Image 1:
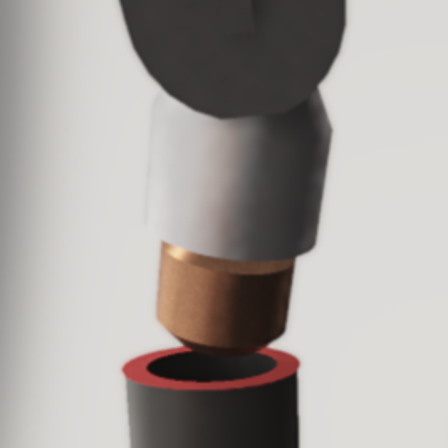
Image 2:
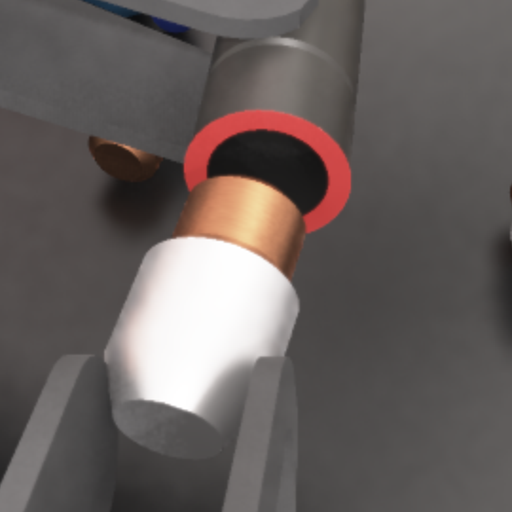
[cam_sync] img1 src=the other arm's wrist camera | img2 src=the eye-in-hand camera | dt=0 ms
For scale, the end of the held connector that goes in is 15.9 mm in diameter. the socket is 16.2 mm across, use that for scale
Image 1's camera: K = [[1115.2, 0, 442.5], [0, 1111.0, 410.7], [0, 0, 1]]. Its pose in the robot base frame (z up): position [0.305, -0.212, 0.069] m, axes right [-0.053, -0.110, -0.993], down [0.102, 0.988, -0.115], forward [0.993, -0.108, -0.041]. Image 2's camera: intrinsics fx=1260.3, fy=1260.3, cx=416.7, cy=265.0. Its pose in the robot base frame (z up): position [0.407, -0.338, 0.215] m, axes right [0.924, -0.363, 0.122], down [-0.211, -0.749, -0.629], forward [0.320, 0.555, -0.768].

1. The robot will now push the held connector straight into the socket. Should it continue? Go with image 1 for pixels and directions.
Not yet. Tilt the held connector's tail end 7.8 degrees to the left and 11.1 degrees away from the viewer, pivoting on its tip. Shift the held connector 1.1 mm to the left and 1.8 mm away from the viewer. Then push it straight in.
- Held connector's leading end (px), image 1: [220, 337]
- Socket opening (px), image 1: [212, 365]
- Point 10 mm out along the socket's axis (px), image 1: [208, 286]
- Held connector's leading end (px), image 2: [251, 203]
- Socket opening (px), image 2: [267, 177]
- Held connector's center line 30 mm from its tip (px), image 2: [180, 397]
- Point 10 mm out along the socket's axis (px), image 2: [259, 228]
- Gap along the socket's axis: 4.0 mm
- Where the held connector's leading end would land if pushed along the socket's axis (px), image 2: [255, 183]
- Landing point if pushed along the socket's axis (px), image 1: [221, 368]

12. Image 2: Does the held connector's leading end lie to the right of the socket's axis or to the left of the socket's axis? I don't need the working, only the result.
Left

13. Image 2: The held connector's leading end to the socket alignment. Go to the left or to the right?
Right
